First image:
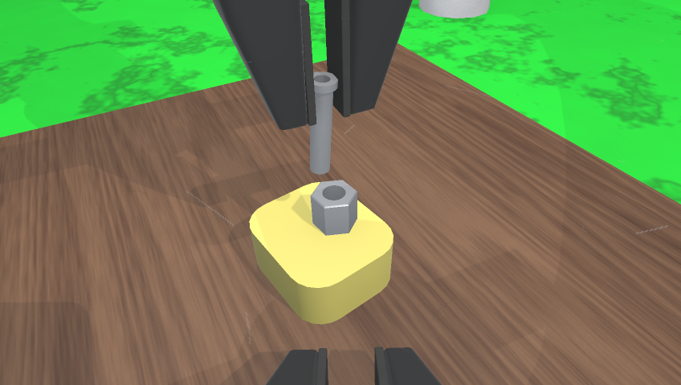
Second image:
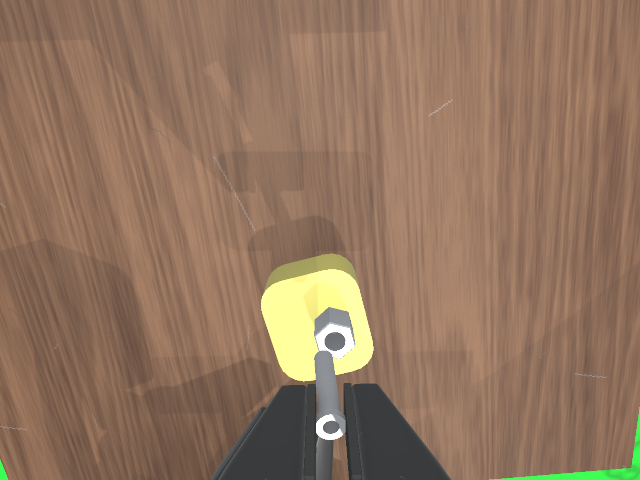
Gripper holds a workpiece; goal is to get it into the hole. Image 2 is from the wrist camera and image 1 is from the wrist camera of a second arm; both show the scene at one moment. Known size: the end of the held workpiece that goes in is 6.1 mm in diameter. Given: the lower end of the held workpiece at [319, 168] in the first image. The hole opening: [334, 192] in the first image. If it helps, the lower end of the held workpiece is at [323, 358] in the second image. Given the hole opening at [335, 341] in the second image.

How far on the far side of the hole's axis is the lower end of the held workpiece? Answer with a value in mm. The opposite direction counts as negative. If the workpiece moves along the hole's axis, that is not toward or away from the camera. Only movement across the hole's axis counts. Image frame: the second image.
0

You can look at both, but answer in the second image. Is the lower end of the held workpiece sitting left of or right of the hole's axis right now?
Left

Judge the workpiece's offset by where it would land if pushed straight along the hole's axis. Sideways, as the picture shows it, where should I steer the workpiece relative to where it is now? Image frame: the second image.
Further right

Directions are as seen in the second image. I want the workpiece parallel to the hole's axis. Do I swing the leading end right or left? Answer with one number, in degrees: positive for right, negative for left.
3

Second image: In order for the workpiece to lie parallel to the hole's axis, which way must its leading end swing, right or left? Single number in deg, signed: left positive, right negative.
-3

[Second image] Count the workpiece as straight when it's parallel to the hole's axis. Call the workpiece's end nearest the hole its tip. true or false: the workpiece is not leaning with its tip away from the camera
true

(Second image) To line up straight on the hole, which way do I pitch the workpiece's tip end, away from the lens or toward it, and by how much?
Away from the lens, 3°

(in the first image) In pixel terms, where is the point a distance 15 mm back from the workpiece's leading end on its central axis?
[320, 126]

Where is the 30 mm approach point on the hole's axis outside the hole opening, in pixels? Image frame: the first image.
[330, 110]

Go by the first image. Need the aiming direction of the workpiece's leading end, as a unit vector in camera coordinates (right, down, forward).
[-0.05, 0.75, 0.66]

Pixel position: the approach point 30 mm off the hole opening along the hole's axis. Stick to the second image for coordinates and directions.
[338, 396]

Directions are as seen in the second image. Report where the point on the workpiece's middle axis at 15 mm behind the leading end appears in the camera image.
[326, 389]

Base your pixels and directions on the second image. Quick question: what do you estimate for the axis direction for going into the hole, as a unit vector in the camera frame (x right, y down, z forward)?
[0.00, -0.28, 0.96]

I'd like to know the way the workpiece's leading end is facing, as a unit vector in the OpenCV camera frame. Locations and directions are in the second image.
[-0.06, -0.33, 0.94]

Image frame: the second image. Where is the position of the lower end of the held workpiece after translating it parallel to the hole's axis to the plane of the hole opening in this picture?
[323, 340]

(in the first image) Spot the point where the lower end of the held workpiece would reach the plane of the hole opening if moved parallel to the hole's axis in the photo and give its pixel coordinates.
[321, 195]

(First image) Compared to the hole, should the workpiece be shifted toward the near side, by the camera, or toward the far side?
Toward the far side, 1 mm.

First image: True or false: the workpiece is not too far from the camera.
True
